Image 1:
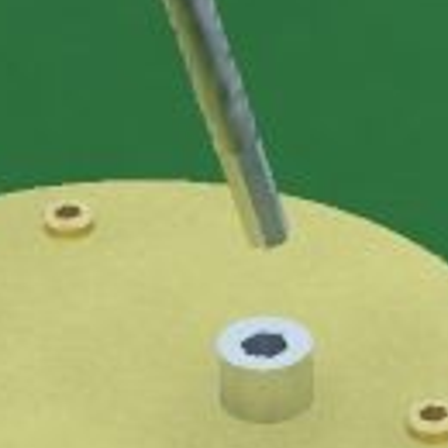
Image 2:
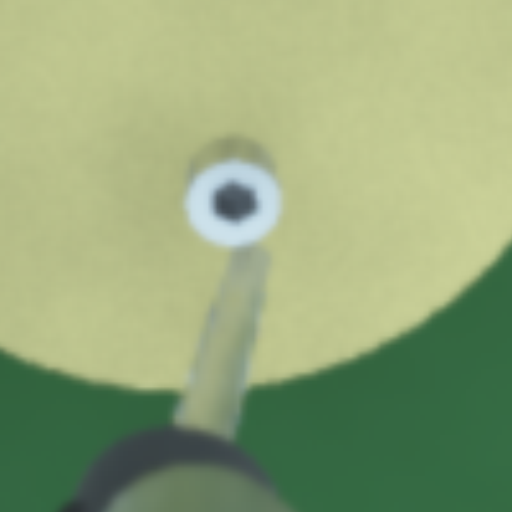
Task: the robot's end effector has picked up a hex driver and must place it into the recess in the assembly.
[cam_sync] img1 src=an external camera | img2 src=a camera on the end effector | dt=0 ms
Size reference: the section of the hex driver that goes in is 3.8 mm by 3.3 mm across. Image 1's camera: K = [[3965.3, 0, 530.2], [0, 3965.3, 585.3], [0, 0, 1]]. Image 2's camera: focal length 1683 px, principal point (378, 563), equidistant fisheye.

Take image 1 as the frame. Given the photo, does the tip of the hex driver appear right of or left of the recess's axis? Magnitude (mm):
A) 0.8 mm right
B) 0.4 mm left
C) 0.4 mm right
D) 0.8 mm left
A
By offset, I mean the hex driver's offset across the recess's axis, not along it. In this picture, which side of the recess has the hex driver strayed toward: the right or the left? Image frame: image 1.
It has strayed toward the right.
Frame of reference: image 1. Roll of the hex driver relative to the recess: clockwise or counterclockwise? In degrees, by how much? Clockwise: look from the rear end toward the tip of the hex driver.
Unclear from this view: probably between 34.0° clockwise and 6.0° clockwise. I'd look again from closer, or from another side.
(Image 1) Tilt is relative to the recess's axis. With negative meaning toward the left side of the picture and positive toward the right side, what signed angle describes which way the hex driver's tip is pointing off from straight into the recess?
+14.4°
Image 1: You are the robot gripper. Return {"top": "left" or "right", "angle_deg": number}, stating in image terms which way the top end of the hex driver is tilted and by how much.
{"top": "left", "angle_deg": 14.4}
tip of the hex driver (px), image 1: (270, 239)
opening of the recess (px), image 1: (264, 343)
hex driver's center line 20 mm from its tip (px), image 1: (201, 39)
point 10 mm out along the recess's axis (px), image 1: (261, 243)
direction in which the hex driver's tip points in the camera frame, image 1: [0.24, 0.75, 0.61]
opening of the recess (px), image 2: (233, 204)
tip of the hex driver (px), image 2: (250, 261)
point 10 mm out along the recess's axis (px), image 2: (237, 257)
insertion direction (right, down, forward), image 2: [-0.10, -0.62, 0.78]
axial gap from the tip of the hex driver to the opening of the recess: 9.9 mm
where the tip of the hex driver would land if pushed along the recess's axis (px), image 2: (246, 208)
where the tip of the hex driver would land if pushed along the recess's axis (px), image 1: (274, 337)
